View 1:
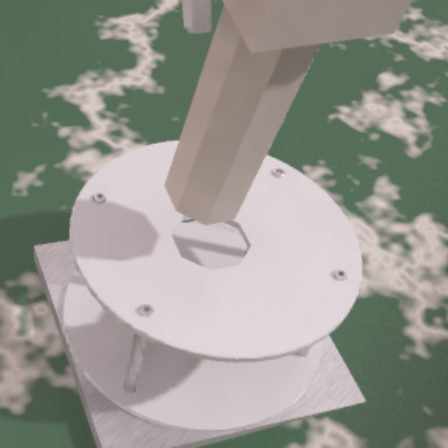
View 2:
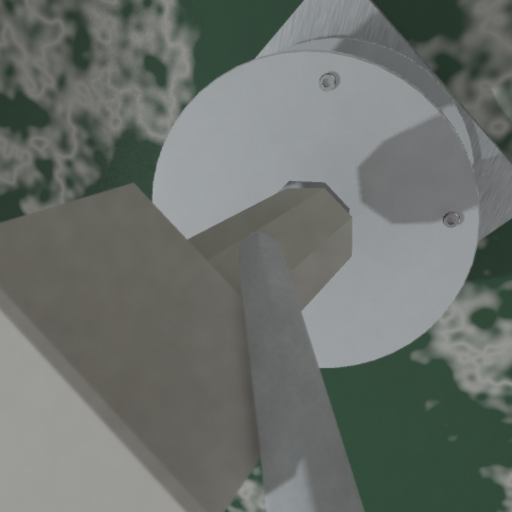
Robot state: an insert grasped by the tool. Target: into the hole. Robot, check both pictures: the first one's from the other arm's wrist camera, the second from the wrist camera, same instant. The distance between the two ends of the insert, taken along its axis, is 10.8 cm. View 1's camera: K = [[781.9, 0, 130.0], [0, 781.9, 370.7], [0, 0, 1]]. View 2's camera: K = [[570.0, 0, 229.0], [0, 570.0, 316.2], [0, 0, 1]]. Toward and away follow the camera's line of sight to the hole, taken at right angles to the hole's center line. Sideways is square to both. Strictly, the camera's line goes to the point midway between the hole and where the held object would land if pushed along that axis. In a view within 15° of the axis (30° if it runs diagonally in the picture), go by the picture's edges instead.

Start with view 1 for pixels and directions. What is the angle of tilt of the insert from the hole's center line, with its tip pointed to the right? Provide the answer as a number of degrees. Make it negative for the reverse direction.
-5
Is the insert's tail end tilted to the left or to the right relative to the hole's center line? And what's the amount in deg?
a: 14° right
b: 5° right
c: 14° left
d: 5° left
b
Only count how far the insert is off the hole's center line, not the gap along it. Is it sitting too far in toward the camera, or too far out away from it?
Too far in toward the camera
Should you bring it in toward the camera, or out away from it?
Out away from it
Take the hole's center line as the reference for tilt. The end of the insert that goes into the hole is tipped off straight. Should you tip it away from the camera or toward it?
toward
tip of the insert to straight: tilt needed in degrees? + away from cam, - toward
-7°
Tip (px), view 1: (205, 191)
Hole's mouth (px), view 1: (211, 239)
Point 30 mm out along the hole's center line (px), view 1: (230, 174)
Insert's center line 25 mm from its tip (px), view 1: (227, 137)
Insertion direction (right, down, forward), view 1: [-0.12, 0.56, 0.82]
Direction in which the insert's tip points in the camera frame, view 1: [-0.18, 0.43, 0.88]
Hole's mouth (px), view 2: (306, 223)
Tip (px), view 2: (306, 234)
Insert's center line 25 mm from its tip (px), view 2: (272, 261)
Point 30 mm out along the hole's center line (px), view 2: (283, 260)
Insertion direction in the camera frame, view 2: [0.32, -0.47, 0.82]
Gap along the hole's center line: 24.4 mm
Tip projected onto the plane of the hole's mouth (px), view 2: (322, 206)
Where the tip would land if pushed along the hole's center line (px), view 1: (191, 244)
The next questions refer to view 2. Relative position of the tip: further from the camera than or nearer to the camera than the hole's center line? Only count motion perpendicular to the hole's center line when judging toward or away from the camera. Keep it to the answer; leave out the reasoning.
Nearer
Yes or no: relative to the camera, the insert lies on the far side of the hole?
No
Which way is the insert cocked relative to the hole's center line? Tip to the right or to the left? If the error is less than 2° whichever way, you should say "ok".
Right
